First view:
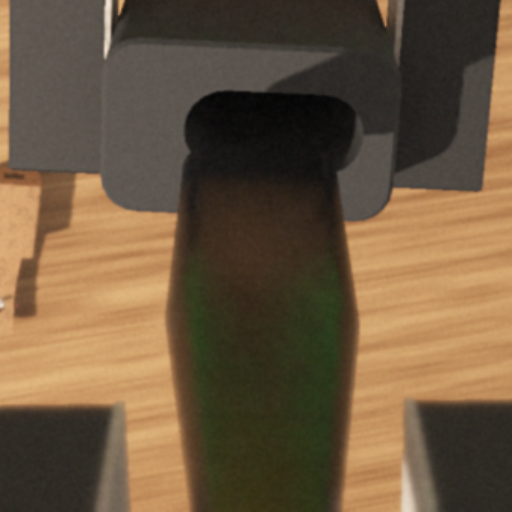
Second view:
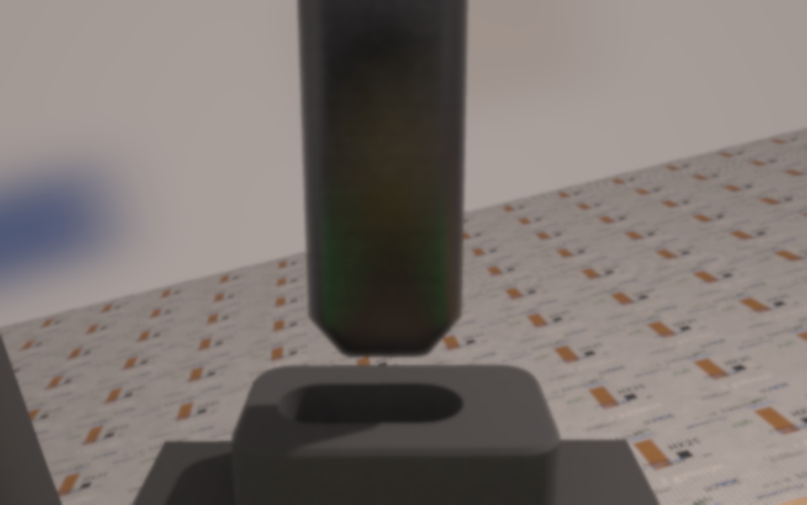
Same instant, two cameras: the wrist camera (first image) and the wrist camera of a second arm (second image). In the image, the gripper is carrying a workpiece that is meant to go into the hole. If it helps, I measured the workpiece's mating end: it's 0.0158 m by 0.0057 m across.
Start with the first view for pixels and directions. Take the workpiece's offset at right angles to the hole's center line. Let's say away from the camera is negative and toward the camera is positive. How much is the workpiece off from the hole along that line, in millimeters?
-1 mm

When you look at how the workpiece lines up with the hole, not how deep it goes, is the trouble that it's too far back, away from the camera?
Yes

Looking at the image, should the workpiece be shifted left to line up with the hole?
No
